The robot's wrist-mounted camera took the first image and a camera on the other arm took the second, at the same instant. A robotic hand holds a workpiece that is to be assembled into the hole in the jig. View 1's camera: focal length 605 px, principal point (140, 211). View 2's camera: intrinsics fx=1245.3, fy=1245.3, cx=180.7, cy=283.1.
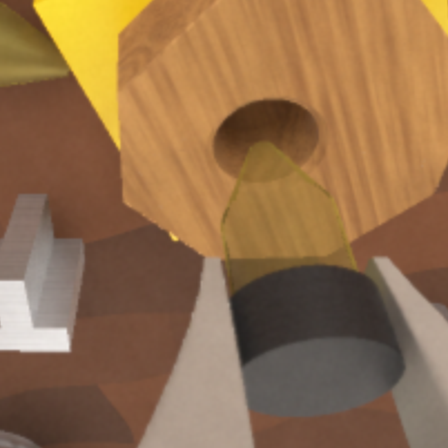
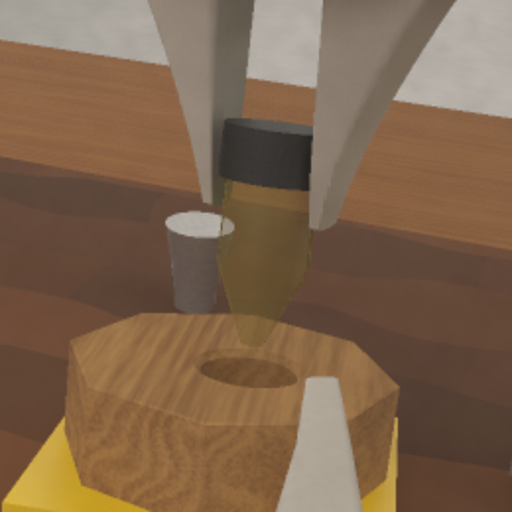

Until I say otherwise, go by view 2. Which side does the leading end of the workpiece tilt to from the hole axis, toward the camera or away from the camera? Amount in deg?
toward, 3.3 degrees
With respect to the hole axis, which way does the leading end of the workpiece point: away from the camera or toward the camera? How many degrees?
toward, 3.3 degrees
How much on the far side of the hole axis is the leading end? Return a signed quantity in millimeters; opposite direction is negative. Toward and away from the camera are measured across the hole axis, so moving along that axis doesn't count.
-7.7
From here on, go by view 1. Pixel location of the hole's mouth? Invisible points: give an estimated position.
(266, 148)
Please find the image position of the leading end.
(261, 151)
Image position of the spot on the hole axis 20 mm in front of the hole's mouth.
(281, 203)
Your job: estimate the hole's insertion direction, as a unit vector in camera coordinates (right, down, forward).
[-0.02, -0.70, 0.71]
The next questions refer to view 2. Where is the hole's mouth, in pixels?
(249, 367)
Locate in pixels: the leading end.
(251, 343)
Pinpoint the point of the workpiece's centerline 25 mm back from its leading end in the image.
(264, 251)
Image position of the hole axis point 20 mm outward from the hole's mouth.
(256, 297)
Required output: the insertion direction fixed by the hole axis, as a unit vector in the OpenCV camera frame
[-0.09, 0.96, 0.28]
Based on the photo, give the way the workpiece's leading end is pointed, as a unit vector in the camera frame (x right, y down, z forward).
[-0.11, 0.97, 0.23]
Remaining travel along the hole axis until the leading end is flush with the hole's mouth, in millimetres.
9.5 mm
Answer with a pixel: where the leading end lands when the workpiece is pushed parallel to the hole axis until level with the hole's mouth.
(248, 377)
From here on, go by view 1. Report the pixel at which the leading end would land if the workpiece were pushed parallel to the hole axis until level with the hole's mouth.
(255, 126)
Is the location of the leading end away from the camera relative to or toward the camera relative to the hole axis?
toward
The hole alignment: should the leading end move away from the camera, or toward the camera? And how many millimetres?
away, 7.6 mm
